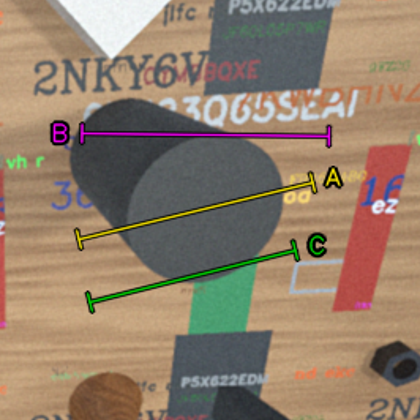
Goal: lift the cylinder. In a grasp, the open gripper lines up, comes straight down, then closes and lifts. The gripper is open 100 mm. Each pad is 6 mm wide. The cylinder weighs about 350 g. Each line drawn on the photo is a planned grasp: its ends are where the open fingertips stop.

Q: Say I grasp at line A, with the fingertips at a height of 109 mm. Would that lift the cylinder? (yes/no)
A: yes
